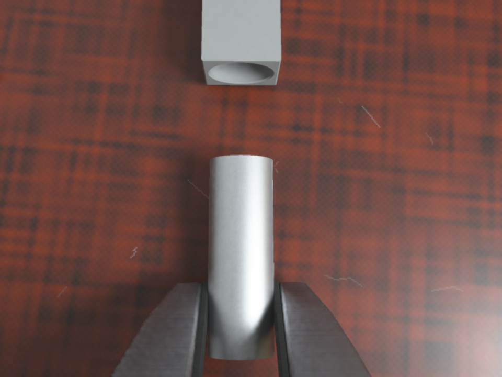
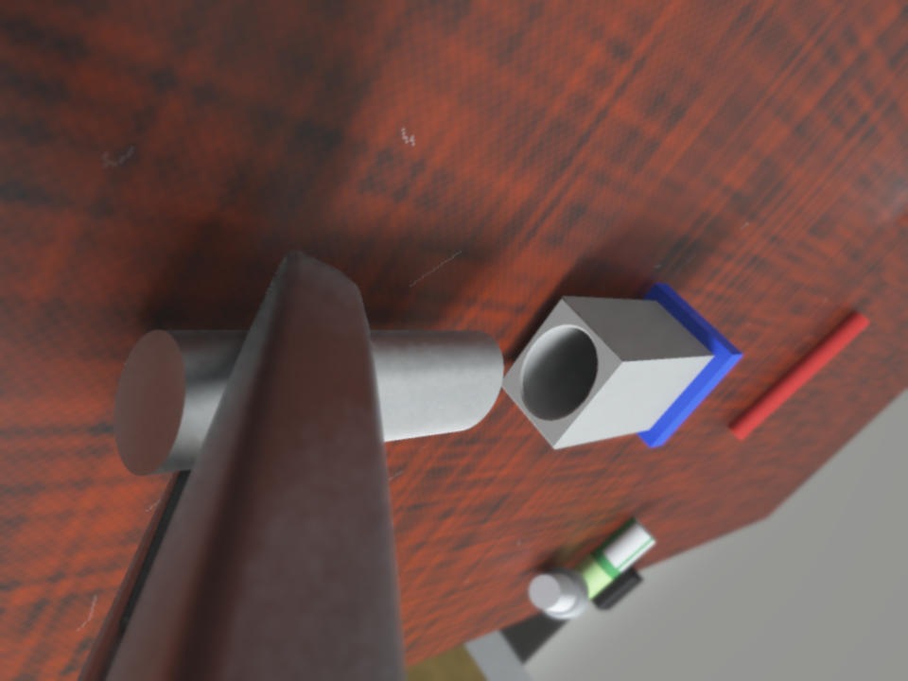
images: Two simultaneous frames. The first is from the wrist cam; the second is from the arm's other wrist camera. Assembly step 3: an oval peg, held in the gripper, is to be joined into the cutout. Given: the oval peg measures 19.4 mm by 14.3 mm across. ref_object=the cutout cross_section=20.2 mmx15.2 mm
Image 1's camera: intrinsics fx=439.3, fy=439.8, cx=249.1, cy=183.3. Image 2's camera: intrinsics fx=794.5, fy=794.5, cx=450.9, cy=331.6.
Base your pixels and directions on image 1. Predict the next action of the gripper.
It's lined up and straight, so push it straight in.
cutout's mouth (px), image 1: (241, 73)
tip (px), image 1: (241, 160)
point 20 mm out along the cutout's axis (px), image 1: (241, 134)
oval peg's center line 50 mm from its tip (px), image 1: (240, 329)
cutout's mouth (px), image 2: (557, 373)
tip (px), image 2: (464, 381)
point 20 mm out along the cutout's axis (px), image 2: (494, 378)
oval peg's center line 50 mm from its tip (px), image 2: (199, 400)
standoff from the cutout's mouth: 28.4 mm
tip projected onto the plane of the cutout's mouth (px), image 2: (558, 373)
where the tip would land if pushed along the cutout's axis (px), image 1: (241, 73)
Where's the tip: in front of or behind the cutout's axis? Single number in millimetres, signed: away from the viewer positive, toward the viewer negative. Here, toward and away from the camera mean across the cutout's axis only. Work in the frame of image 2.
-0.1
